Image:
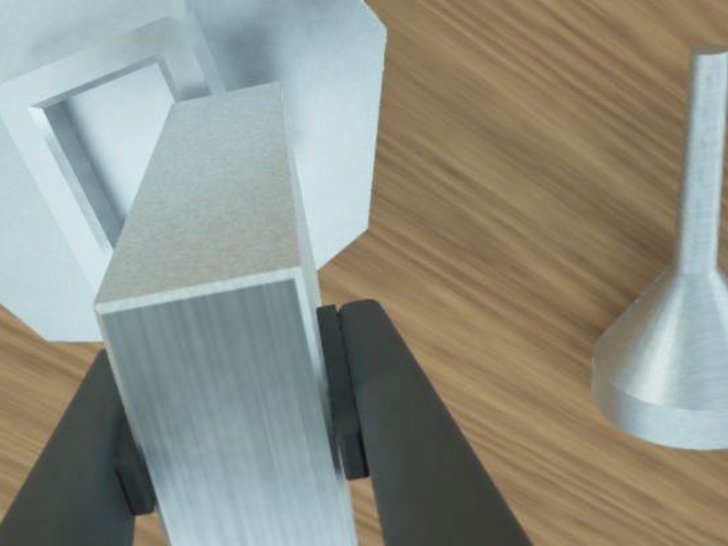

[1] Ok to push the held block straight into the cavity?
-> No. Swing the held block's tail end 3 degrees away from the camera, pivoting on its tip. Turn it 9 degrees counterclockwise, as seen from its tail end. Shift the held block 17.7 mm left and 4.2 mm away from the camera. Then slide it straight in.
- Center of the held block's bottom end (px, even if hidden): [246, 187]
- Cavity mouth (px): [142, 185]
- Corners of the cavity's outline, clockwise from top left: [40, 111], [156, 64], [238, 252], [130, 290]
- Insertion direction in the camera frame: [0.01, -0.48, 0.88]
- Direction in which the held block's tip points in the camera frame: [0.03, -0.43, 0.90]
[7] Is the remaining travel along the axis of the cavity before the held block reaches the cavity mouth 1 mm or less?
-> No
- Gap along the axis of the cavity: 5.8 mm
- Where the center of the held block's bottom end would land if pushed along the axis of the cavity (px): [246, 175]
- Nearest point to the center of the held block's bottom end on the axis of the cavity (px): [139, 197]
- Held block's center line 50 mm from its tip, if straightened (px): [250, 342]
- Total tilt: 4 degrees
